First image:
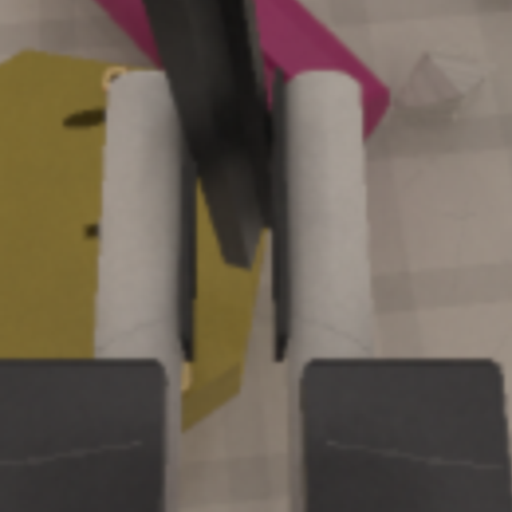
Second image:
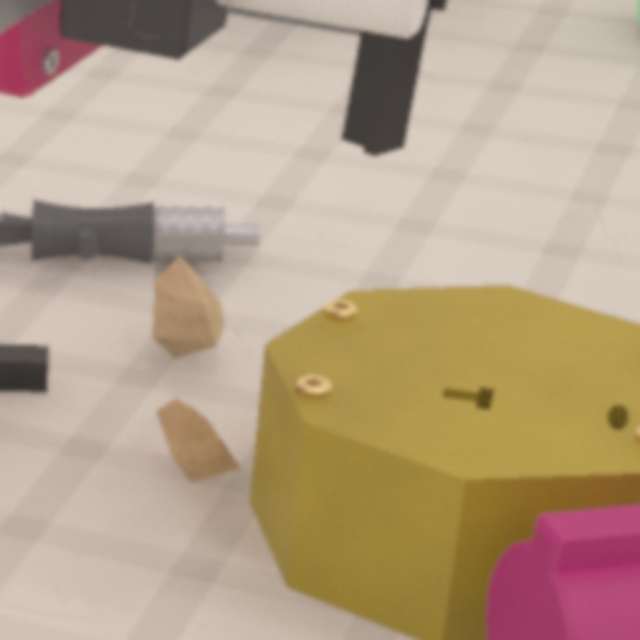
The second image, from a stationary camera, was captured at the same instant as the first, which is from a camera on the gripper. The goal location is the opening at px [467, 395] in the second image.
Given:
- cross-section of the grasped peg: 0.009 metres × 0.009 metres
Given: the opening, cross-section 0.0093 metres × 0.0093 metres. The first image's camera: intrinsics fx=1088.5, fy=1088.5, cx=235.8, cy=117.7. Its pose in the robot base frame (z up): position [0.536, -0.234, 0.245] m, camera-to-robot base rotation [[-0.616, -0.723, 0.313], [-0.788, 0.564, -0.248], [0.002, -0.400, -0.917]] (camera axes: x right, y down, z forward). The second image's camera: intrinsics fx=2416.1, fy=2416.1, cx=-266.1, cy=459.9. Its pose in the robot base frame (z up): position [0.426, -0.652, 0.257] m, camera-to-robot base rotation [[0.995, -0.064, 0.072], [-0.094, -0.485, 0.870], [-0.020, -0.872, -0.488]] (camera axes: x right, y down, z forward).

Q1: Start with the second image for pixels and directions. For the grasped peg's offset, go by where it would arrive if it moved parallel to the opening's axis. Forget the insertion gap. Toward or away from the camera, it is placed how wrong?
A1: Too much toward the camera
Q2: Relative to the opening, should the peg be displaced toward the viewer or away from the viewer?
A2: Away from the viewer
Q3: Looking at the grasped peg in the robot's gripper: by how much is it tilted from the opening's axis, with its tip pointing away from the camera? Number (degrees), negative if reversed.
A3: -4.4
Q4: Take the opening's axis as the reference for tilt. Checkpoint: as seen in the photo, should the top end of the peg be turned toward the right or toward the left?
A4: left
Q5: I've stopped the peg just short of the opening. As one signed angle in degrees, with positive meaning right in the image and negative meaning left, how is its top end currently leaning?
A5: 3.8°
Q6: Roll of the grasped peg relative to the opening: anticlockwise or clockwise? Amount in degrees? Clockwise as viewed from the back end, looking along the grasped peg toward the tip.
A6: 28.0° clockwise
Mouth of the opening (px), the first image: (110, 243)
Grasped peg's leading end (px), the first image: (246, 238)
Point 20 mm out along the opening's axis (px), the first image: (98, 211)
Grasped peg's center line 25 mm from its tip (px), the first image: (229, 169)
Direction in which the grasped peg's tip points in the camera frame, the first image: [0.09, 0.44, 0.90]
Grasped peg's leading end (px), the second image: (368, 145)
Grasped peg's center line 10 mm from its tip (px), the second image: (378, 90)
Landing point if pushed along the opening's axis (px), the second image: (335, 431)
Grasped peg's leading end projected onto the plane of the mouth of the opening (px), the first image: (243, 327)
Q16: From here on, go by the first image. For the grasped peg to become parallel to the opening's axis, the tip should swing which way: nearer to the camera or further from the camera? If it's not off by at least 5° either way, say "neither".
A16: neither
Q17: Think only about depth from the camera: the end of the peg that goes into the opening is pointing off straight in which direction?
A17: Toward the camera
